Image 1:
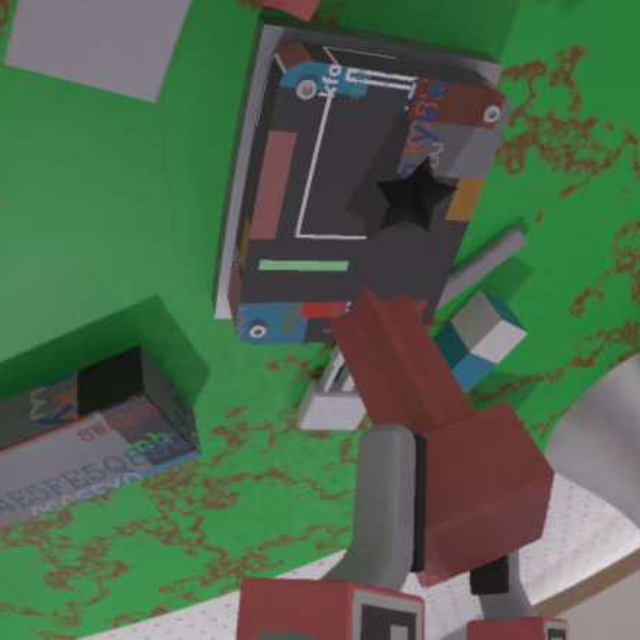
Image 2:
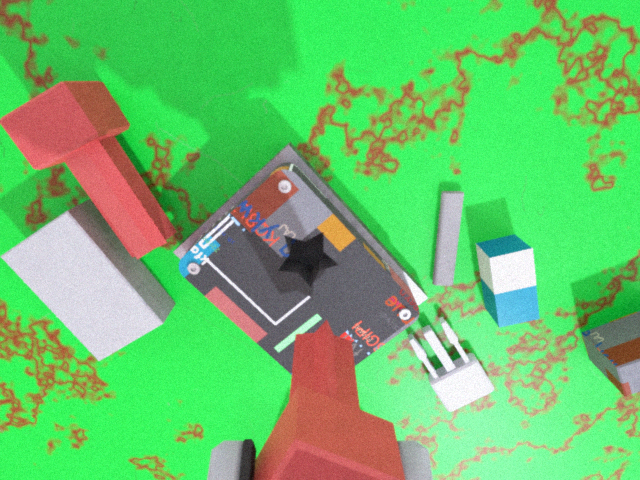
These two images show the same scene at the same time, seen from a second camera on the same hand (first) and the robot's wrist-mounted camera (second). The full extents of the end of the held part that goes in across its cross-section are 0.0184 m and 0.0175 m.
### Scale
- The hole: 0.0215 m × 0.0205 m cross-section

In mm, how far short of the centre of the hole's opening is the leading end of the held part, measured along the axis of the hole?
17 mm
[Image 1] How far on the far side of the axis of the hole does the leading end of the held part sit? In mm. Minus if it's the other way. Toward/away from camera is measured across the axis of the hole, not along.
9
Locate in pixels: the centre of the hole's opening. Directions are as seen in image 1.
(414, 198)
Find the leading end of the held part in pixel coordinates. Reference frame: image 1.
(369, 317)
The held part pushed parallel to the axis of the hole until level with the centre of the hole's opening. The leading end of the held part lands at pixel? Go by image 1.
(347, 270)
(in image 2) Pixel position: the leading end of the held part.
(322, 345)
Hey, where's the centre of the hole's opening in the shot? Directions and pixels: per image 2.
(307, 258)
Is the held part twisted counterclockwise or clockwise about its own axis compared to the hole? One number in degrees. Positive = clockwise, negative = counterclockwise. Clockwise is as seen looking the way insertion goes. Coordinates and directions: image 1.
-22
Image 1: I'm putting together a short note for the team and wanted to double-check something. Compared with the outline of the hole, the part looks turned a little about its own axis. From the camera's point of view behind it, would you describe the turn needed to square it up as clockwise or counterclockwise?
Clockwise
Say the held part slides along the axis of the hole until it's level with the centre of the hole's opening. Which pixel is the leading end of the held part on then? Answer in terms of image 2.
(322, 318)
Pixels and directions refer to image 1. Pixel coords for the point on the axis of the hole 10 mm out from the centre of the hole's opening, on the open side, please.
(431, 222)
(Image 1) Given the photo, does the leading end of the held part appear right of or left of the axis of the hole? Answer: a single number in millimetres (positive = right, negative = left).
-22
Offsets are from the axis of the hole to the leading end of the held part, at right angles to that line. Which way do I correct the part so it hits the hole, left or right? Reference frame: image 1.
right
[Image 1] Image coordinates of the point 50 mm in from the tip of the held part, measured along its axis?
(466, 505)
